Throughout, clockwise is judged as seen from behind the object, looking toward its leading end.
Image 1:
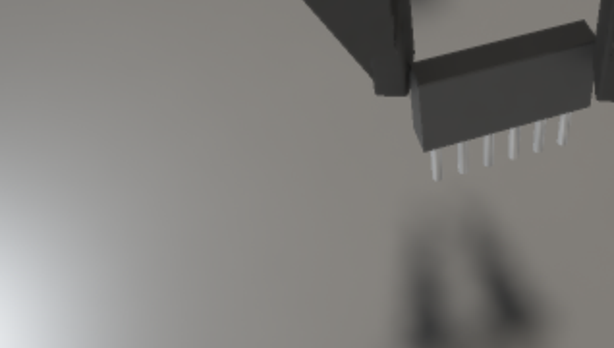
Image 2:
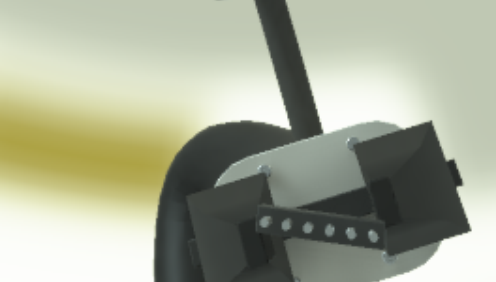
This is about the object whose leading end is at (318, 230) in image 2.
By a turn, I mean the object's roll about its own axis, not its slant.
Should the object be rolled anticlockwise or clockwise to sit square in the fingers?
clockwise

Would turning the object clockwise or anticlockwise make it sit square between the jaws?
clockwise
